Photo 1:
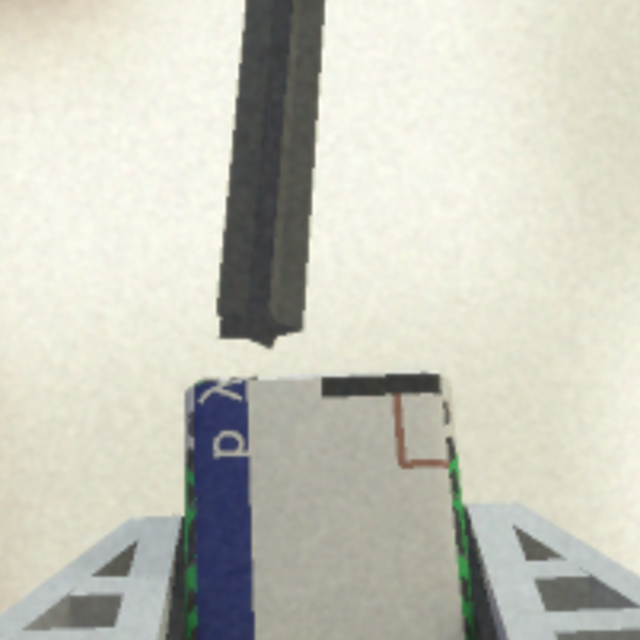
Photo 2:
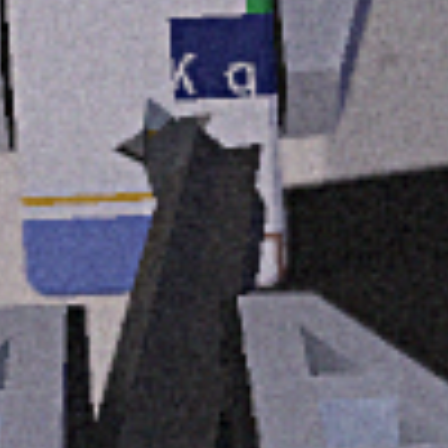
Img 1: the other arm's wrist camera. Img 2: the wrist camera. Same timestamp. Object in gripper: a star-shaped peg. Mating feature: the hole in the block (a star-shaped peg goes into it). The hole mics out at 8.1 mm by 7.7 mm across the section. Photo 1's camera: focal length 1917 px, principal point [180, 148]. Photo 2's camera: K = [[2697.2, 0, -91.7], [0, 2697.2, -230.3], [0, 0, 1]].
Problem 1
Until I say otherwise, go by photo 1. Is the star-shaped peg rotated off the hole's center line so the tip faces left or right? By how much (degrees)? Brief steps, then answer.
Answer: Tip at [255, 328]
30 mm back along its center line: [279, 41]
If it were straight, that would be at [246, 42]
The difference has a component of 33.2 px right
At about 10.85 px/mm, that's 33.2 / 10.85 = 3.1 mm
Its tail end leans asin(3.1 / 30) = 6° that way, so its tip points left
So: 6° left
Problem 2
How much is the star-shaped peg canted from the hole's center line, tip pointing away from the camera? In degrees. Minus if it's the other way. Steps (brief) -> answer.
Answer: Tip at [255, 328]
30 mm back along its center line: [279, 41]
If it were straight, that would be at [246, 42]
The difference has a component of 1.4 px towards the camera
At about 6.46 px/mm, that's 1.4 / 6.46 = 0.2 mm
Its tail end leans asin(0.2 / 30) = 0° that way
So: 0
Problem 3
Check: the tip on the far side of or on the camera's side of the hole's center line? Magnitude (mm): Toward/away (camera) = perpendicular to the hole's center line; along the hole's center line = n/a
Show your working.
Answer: Photo 1: tip at [255, 328], hole at [301, 464]
Photo 2: tip at [219, 177], hole at [168, 147]
Let g be the gap along the axis, d the offset away from photo 1's camera, and s the offset to the right in photo 1
s ≈ -3.3 mm
In photo 1 it looks 11.4 mm out along the axis: 0.91 g - 0.41 d = 11.4
In photo 2 it looks 2.4 mm out along the axis: 0.27 g + 0.96 d - 0.01 s = 2.4
Solving: g = 12.1 mm, d = -0.9 mm
So: 0.9 mm to the camera's side
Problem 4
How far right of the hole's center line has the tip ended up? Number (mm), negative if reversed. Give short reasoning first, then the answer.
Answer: Tip at [255, 328], hole at [301, 464]
Gap along the axis ≈ 12.1 mm
Pushed straight in, it lands at [260, 460]
Its miss has a component of 41.4 px left
Scale that way ≈ 12.45 px/mm
Offset = 41.4 / 12.45 = 3.3 mm
So: -3.3
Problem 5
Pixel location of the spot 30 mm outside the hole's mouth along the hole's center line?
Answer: [287, 155]
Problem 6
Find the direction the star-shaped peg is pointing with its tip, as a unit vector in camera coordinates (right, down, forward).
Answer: [-0.09, 0.84, -0.54]
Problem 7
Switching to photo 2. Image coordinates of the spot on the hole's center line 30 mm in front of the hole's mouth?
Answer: [180, 273]
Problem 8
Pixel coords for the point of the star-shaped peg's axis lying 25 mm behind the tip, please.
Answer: [195, 291]
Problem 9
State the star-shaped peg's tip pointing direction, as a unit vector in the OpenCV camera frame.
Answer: [0.17, -0.13, 0.98]
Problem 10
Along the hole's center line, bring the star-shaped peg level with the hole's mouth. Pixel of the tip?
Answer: [211, 132]
